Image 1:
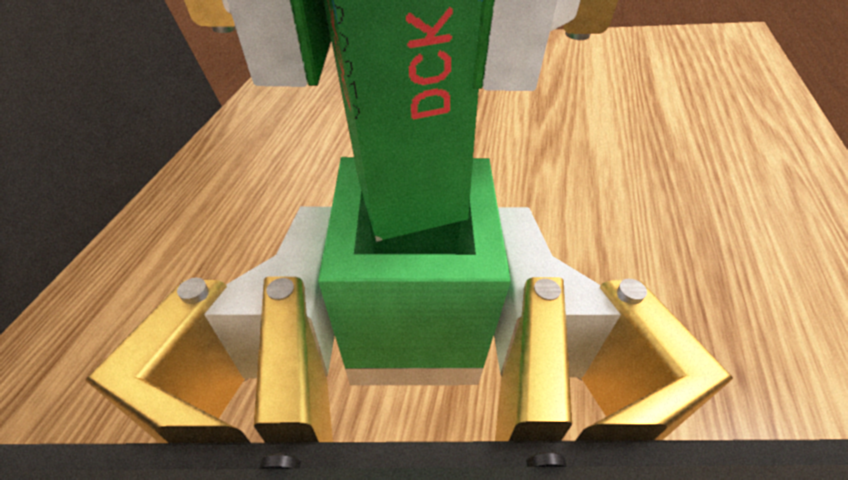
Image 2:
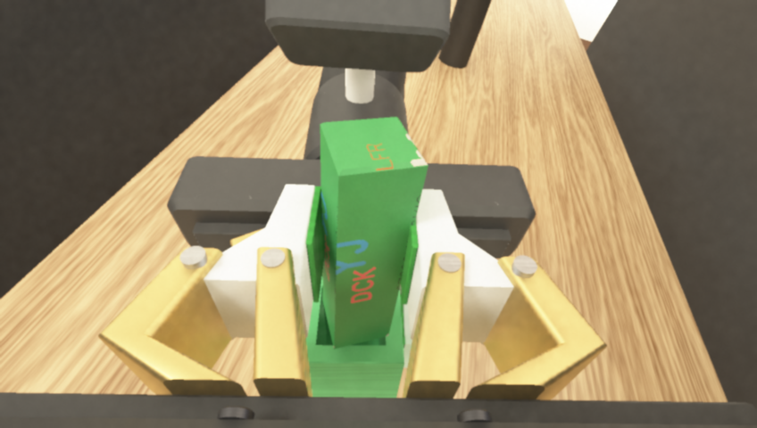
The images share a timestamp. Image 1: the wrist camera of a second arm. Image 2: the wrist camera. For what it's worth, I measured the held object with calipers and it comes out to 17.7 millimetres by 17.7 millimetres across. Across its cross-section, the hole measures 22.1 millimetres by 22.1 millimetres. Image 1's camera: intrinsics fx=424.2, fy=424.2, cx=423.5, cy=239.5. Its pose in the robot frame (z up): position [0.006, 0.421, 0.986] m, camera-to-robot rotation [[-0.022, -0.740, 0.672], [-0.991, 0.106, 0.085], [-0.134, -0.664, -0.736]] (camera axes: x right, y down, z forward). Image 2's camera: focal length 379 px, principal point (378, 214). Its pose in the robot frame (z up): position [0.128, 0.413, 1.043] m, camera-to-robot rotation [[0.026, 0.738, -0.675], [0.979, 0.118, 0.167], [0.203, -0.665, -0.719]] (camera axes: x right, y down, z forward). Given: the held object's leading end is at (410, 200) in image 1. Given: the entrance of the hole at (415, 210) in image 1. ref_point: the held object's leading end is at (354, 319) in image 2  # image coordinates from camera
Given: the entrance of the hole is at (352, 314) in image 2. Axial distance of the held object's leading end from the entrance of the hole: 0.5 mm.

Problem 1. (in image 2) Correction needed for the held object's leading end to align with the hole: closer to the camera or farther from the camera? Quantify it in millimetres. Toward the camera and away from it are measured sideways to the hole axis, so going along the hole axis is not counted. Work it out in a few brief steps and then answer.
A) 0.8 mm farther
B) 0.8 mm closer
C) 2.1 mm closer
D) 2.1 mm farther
Image 2: tip at (354, 319), hole at (352, 314)
Image 1: tip at (410, 200), hole at (415, 210)
Let g be the gap along the axis, d the offset away from image 2's camera, and s the offset to the right in image 2
s ≈ 0.9 mm
In image 2 it looks -1.6 mm out along the axis: 0.5 g + 0.87 d - 0.01 s = -1.6
In image 1 it looks 1.9 mm out along the axis: 0.69 g - 0.72 d - 0.02 s = 1.9
Solving: g = 0.5 mm, d = -2.1 mm
Answer: D
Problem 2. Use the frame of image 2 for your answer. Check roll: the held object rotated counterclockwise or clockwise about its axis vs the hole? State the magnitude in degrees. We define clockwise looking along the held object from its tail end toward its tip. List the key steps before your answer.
Across its tip, its midline runs from (330, 324) to (377, 313)
Matched to the hole, that would run from (330, 318) to (378, 319)
So it's rolled about 16° counterclockwise
Answer: counterclockwise, 16°
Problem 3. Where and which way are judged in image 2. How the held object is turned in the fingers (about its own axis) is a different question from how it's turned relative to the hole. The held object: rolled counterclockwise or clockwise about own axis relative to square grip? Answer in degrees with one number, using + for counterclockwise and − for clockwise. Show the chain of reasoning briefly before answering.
Across its tip, its midline runs from (330, 324) to (377, 313)
Square in the fingers, that would run from (330, 317) to (378, 320)
So it's rolled about 17° counterclockwise
Answer: +17
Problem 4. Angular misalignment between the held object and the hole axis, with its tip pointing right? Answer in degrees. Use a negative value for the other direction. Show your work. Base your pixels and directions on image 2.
Tip at (354, 319)
50 mm back along its center line: (365, 210)
If it were straight, that would be at (356, 211)
The difference has a component of 9.2 px right
At about 4.22 px/mm, that's 9.2 / 4.22 = 2.2 mm
Its tail end leans asin(2.2 / 50) = 3° that way, so its tip points left
Answer: -3
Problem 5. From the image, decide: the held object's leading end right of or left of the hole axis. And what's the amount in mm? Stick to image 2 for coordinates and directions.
right, 0.9 mm
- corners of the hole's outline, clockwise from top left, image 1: (363, 172), (466, 173), (476, 254), (353, 254)
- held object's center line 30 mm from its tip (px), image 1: (400, 54)
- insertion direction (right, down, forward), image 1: [-0.02, 0.64, 0.77]
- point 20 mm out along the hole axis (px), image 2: (352, 279)
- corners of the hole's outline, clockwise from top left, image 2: (321, 285), (384, 286), (386, 345), (315, 345)
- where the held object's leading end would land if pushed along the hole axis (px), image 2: (354, 319)
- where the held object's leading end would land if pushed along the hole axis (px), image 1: (410, 202)
